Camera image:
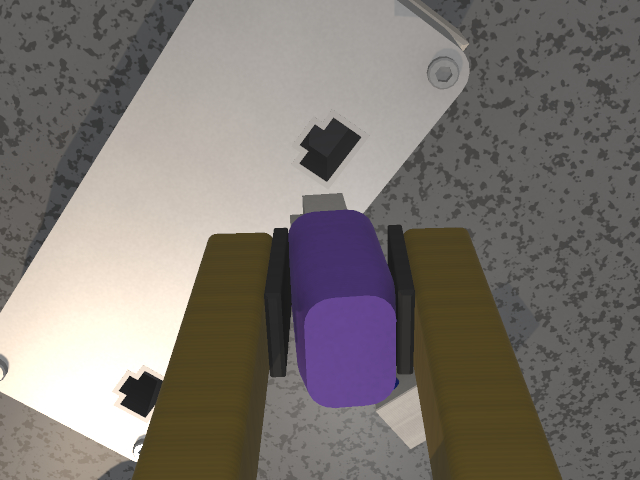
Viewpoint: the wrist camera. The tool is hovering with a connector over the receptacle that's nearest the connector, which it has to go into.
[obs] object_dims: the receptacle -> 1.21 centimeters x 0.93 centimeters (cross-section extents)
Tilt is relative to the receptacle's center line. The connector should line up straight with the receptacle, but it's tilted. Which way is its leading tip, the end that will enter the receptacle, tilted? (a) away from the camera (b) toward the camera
a
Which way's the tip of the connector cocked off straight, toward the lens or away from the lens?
Away
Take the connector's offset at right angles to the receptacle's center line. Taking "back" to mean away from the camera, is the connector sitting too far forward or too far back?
too far back
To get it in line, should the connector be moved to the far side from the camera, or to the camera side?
To the camera side, 1.9 mm.
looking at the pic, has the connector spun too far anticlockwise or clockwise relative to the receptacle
anticlockwise
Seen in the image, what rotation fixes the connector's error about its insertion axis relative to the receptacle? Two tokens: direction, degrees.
clockwise 37
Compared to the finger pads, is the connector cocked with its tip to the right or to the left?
Left
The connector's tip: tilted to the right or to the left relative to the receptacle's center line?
Left
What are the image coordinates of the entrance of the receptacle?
(330, 150)
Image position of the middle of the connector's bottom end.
(323, 226)
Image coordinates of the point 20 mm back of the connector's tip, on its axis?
(335, 280)
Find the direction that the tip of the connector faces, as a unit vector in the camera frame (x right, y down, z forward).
[-0.08, -0.41, 0.91]
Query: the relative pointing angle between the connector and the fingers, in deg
5 degrees
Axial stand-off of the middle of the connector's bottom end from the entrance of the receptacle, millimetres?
32.8 mm
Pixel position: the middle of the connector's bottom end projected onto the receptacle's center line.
(330, 215)
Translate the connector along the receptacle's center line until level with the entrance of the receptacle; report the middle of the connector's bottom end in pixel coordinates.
(324, 158)
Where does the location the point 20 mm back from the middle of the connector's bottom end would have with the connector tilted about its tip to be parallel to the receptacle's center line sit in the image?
(322, 284)
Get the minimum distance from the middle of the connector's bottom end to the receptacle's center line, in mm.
2.2 mm
